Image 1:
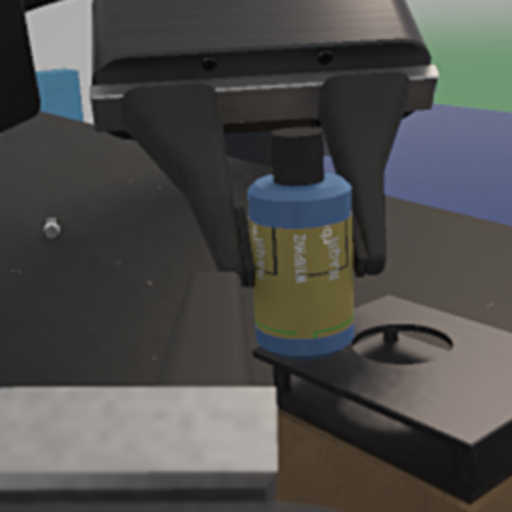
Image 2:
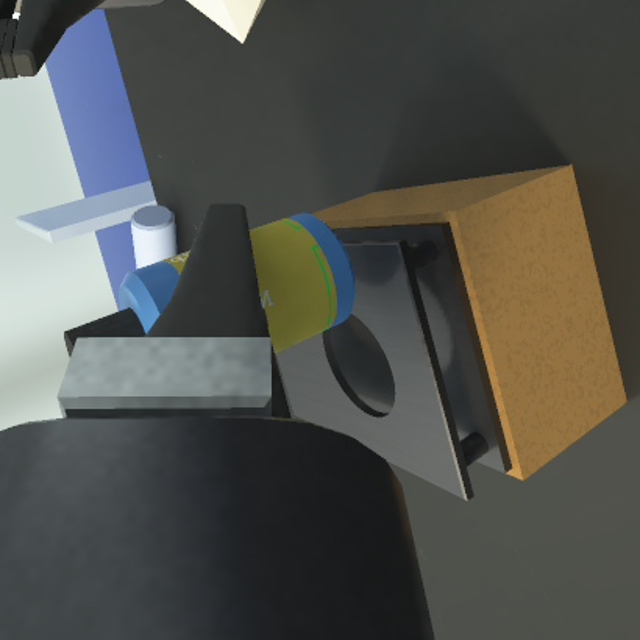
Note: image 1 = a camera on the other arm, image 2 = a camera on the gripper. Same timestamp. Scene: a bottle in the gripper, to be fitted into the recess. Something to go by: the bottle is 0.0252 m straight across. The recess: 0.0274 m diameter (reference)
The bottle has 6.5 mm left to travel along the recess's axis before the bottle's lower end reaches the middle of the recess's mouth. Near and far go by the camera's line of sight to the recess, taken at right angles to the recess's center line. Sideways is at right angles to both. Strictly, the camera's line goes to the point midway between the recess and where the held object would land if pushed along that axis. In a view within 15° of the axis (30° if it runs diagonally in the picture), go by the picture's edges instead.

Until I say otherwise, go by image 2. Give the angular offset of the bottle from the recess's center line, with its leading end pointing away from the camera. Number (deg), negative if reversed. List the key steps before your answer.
Leading end at [324, 265]
10 mm back along its center line: [286, 280]
If it were straight, that would be at [286, 280]
The difference has a component of 0.0 px towards the camera
At about 2.13 px/mm, that's 0.0 / 2.13 = 0.0 mm
Its rear end leans asin(0.0 / 10) = 0° that way
So: 0
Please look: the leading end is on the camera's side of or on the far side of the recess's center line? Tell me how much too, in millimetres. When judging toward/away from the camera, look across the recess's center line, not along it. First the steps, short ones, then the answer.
Image 2: leading end at [324, 265], recess at [356, 363]
Image 1: leading end at [305, 342], recess at [401, 343]
Let g be the gap along the axis, d the offset away from image 2's camera, and s the offset downward in image 2
s ≈ -23.0 mm
In image 2 it looks -3.6 mm out along the axis: 0.88 g + 0.48 d + 0.04 s = -3.6
In image 1 it looks -24.6 mm across the axis (right is positive): 0.93 d + 0.38 s = -24.6
Solving: g = 6.3 mm, d = -17.1 mm
So: 17.1 mm to the camera's side
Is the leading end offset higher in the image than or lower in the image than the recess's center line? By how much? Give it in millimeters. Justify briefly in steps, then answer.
Leading end at [324, 265], recess at [356, 363]
Gap along the axis ≈ 6.5 mm
Pushed straight in, it lands at [347, 256]
Its miss has a component of 100.6 px up in the image
Scale that way ≈ 4.37 px/mm
Offset = 100.6 / 4.37 = 23.0 mm
So: 23.0 mm higher
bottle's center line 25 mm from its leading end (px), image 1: [301, 249]
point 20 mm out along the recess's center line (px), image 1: [401, 273]
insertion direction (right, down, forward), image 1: [0.04, 0.96, 0.26]
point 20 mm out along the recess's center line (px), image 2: [287, 398]
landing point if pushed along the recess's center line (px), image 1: [306, 365]
